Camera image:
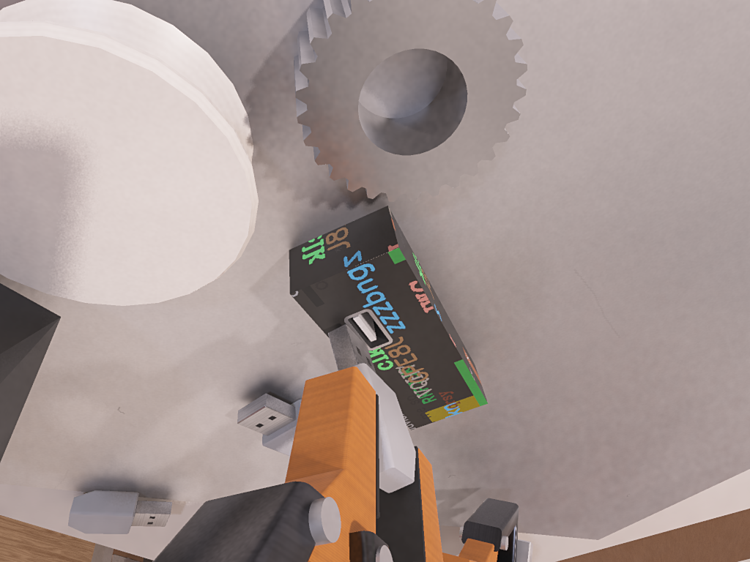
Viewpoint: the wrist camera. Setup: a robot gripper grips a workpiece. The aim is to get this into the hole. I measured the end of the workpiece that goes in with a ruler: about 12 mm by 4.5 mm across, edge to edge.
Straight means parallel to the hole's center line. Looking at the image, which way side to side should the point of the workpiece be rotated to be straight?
Right
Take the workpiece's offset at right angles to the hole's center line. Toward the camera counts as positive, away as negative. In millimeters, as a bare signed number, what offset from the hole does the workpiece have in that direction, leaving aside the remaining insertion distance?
-1.0
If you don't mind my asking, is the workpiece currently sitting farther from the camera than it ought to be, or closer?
farther
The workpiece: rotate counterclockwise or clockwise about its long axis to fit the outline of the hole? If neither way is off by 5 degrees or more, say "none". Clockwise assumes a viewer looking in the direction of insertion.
none
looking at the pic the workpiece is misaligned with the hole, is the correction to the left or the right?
to the right
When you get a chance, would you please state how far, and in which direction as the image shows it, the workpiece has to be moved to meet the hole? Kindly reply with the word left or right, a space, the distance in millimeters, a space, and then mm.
right 4.9 mm
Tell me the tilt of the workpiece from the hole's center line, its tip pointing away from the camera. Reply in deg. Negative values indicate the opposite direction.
-4
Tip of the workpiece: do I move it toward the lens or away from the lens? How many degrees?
Away from the lens, 4°
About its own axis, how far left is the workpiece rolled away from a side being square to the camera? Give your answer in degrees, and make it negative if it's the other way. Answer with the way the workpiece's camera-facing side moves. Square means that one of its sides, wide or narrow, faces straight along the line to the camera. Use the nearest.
16
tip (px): (348, 340)
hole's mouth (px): (369, 330)
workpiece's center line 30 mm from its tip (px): (387, 469)
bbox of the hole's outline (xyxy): [347, 311, 389, 348]
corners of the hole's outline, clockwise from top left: (347, 319), (367, 311), (389, 341), (370, 348)
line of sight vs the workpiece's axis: 56 degrees
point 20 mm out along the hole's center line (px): (382, 409)
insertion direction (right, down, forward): [-0.14, -0.70, 0.70]
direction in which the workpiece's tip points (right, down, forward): [-0.28, -0.72, 0.64]
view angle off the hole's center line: 51 degrees
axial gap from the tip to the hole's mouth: 0.0010 m
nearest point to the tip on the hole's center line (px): (369, 334)
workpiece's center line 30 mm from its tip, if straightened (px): (364, 470)
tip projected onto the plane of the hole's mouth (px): (347, 336)
